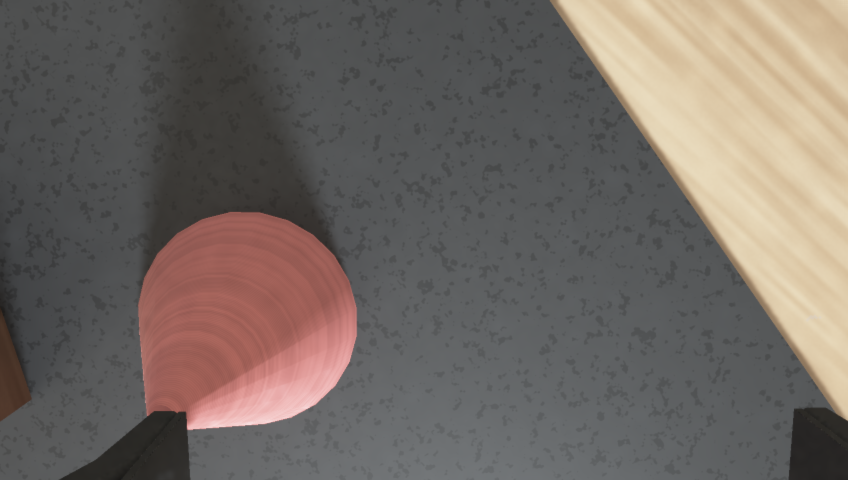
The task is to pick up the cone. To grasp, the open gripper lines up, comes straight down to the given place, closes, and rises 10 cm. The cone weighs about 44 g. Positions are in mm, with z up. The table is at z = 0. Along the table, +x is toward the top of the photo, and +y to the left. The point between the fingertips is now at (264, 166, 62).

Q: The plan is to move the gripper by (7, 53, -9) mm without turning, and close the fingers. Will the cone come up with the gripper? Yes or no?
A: Yes
